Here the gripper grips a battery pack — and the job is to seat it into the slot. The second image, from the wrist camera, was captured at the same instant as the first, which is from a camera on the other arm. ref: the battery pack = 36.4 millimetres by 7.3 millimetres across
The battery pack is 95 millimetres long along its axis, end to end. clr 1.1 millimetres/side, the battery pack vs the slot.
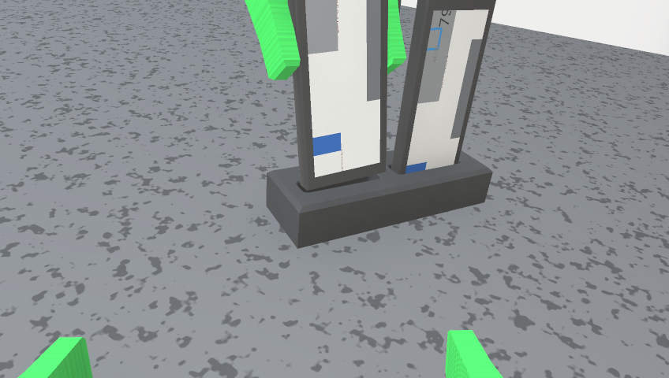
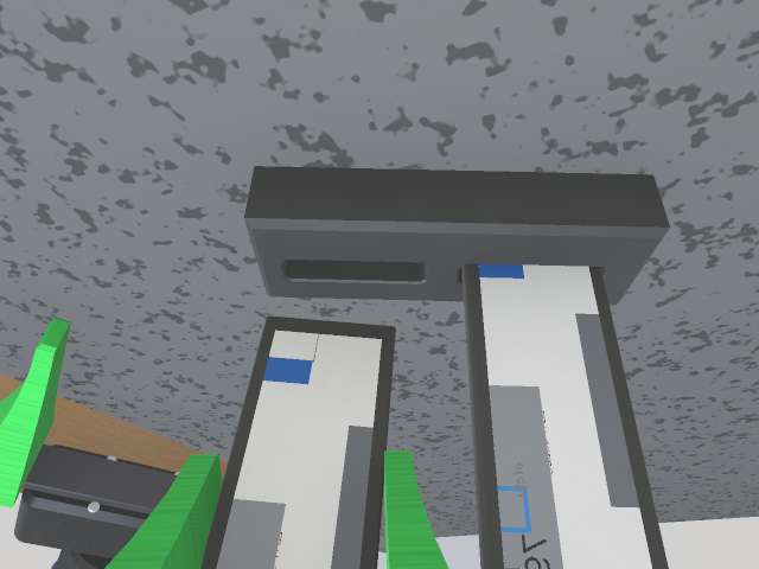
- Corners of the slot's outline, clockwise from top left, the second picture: (281, 260), (427, 263), (425, 283), (286, 280)
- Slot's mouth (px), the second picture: (355, 272)
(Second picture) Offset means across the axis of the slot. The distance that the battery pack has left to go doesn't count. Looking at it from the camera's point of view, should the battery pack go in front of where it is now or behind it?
front
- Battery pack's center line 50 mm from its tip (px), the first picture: (340, 51)
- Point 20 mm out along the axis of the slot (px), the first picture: (344, 138)
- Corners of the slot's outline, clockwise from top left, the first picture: (295, 182), (371, 168), (382, 177), (304, 192)
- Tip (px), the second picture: (331, 327)
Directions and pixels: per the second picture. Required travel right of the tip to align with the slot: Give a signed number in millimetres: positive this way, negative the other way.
+5.5
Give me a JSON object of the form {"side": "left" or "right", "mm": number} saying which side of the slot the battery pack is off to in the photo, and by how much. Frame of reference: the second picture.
{"side": "left", "mm": 5.5}
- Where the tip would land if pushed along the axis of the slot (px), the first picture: (342, 198)
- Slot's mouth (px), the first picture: (339, 179)
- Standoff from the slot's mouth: 9.6 mm
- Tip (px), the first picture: (344, 178)
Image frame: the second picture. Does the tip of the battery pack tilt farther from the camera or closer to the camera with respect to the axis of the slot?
Farther
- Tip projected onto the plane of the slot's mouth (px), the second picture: (333, 299)
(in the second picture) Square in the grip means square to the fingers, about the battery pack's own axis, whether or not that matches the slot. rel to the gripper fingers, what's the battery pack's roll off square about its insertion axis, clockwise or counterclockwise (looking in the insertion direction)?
clockwise
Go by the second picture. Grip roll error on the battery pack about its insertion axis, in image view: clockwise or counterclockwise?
clockwise
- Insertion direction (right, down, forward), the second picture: [0.03, -0.84, 0.54]
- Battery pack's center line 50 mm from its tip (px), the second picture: (301, 505)
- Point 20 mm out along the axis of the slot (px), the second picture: (351, 337)
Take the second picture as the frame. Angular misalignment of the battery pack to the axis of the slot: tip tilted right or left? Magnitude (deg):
Right, 4°
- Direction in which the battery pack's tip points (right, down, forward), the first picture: [0.03, 0.91, 0.42]
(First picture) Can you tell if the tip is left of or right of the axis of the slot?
Right
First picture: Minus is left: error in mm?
1.8 mm
